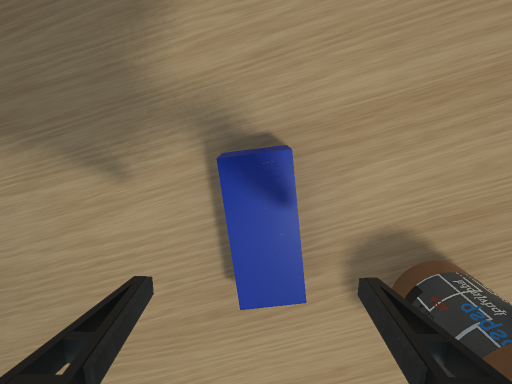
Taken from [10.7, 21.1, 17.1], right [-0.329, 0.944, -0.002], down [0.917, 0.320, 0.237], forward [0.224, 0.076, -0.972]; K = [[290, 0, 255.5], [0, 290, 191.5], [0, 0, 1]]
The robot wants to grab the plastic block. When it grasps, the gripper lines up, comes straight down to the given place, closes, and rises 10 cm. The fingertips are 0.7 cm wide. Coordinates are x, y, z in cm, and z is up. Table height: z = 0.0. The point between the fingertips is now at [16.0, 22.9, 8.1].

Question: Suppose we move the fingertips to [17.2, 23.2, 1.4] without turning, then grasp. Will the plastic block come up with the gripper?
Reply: Yes

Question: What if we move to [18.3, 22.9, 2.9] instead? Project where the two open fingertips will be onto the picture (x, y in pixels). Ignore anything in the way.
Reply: [176, 268] and [307, 269]

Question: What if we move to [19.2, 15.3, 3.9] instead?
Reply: [18, 248] and [161, 249]

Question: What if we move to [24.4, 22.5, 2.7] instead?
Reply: [143, 352] and [262, 353]

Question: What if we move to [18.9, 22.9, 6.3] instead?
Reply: [150, 319] and [316, 320]
